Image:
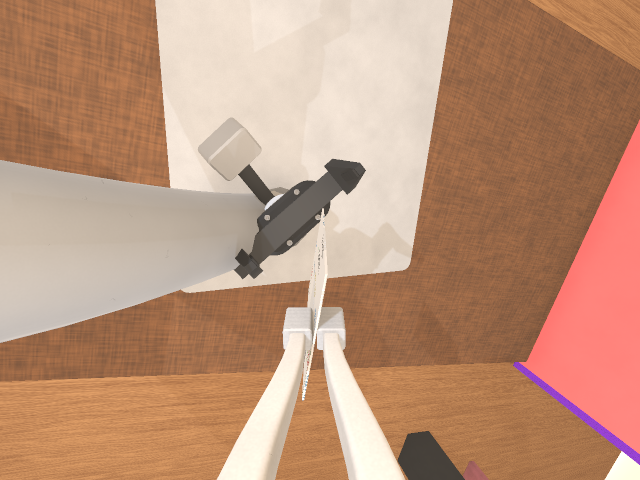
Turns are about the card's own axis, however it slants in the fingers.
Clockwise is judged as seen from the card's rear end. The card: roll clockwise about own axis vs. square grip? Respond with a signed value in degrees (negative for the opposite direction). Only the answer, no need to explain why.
+9
